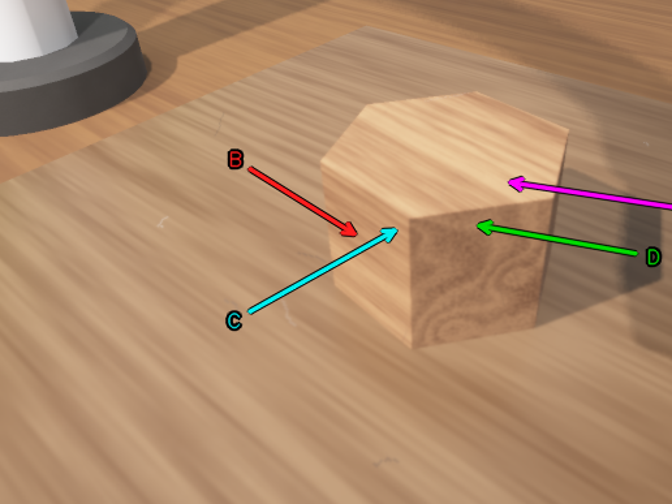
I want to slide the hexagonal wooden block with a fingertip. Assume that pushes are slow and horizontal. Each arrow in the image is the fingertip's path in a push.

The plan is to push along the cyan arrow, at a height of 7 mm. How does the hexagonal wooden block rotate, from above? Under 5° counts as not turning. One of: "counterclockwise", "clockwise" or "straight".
clockwise
